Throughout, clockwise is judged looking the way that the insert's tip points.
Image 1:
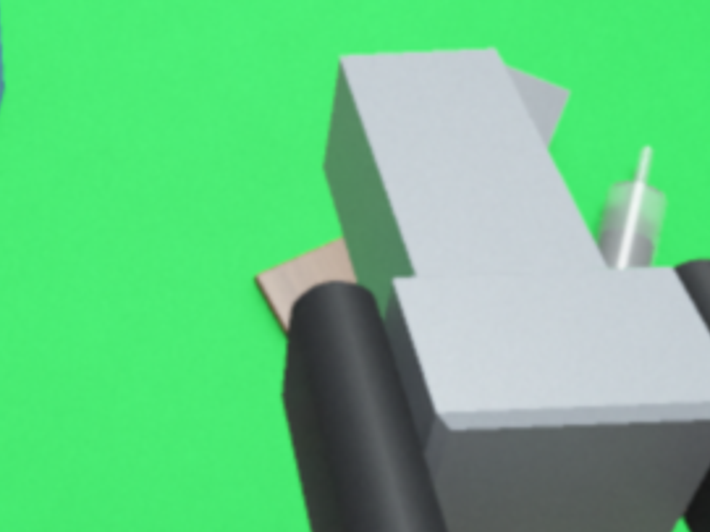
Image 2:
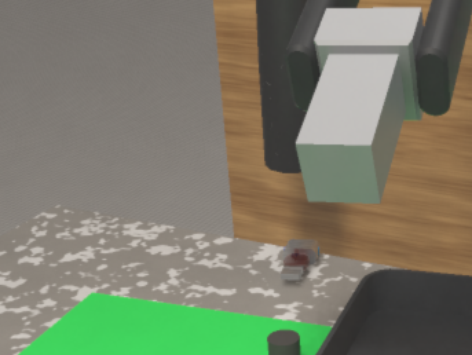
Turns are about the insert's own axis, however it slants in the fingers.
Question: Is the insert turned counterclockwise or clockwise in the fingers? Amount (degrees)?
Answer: clockwise, 2°
